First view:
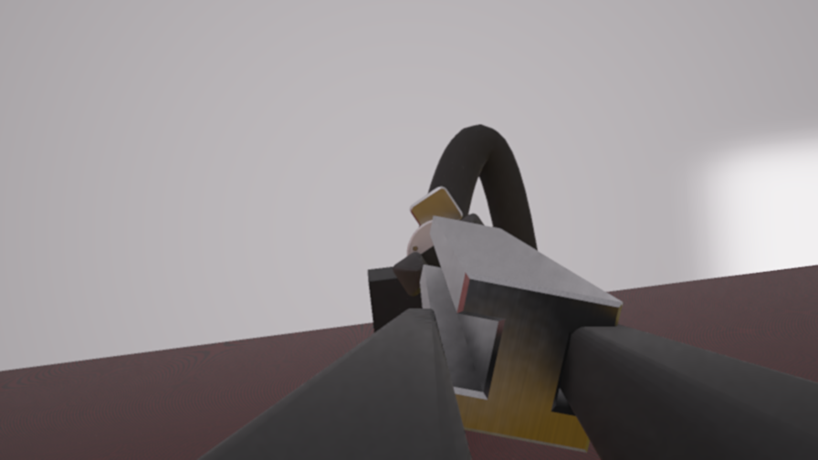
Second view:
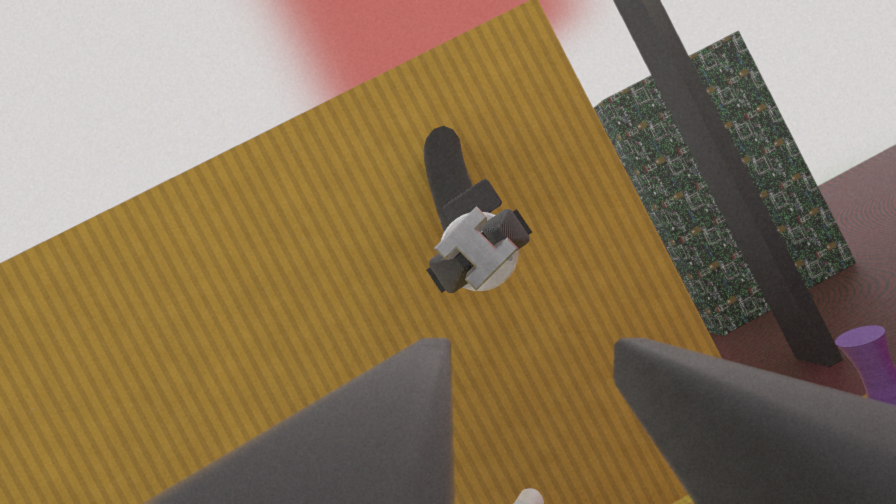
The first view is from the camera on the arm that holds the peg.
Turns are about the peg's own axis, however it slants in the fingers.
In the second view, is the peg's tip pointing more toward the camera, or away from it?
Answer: toward
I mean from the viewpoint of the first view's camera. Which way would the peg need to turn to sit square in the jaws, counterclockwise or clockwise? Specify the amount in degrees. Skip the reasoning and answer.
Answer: counterclockwise, 11 degrees
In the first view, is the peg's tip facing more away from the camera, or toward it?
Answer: away
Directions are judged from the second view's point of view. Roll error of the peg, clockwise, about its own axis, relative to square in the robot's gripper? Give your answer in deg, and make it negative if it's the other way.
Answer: -11
